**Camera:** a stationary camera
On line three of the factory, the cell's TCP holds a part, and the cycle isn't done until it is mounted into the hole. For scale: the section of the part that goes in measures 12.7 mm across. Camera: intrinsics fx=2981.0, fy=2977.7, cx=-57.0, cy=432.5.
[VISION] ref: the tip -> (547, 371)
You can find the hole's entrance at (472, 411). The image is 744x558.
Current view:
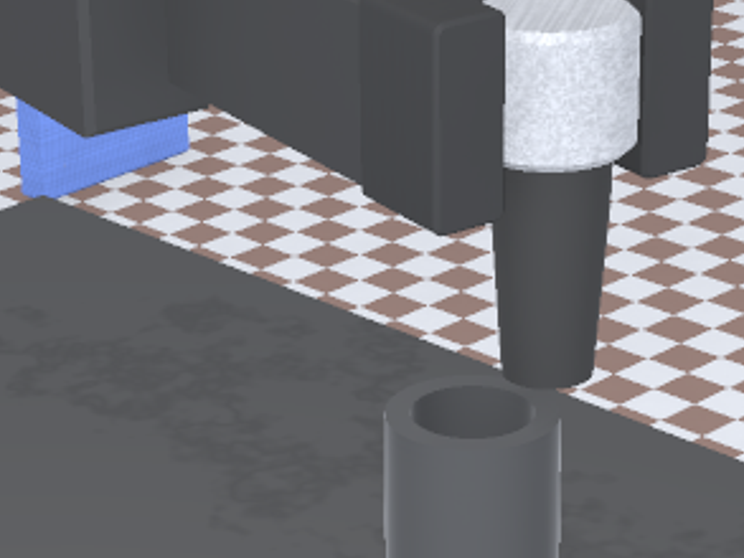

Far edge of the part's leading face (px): (546, 352)
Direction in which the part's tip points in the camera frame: [0.07, 0.90, 0.42]
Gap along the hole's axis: 4 mm
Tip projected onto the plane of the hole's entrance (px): (546, 400)
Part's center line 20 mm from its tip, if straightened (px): (549, 200)
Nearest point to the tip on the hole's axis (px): (472, 382)
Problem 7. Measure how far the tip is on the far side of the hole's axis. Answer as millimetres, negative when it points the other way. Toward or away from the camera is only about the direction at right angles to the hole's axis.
3
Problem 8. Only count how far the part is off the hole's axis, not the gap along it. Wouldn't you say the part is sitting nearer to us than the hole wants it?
No
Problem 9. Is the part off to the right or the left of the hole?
It's off to the right.
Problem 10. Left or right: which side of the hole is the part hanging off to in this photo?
right
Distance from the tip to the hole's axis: 9 mm
